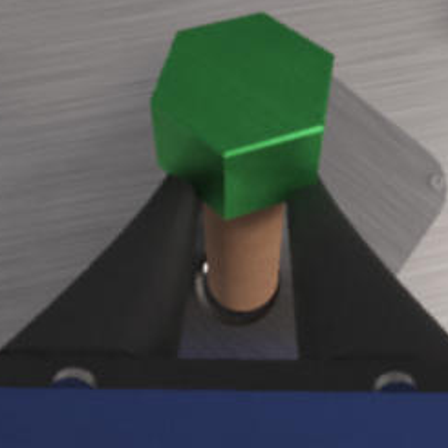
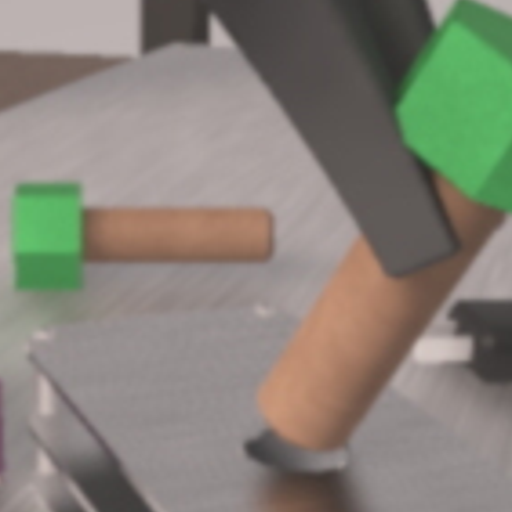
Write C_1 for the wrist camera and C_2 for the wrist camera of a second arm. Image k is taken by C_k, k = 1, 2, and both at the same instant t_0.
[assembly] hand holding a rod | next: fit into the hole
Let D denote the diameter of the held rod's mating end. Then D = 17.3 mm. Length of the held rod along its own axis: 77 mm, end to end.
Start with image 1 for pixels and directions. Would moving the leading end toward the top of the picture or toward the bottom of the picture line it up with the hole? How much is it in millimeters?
0 mm
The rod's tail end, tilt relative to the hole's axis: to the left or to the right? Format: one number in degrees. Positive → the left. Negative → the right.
1
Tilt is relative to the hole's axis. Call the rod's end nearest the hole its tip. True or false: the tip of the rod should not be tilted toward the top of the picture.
False
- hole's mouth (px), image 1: [238, 280]
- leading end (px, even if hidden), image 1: [242, 279]
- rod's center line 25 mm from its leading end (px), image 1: [243, 228]
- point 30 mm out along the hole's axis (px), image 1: [239, 284]
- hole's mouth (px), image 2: [297, 444]
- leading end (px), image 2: [297, 424]
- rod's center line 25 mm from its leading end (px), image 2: [370, 315]
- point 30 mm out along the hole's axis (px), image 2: [307, 279]
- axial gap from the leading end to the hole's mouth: 4 mm
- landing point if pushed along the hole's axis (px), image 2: [296, 446]
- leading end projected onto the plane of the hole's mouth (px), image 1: [242, 279]
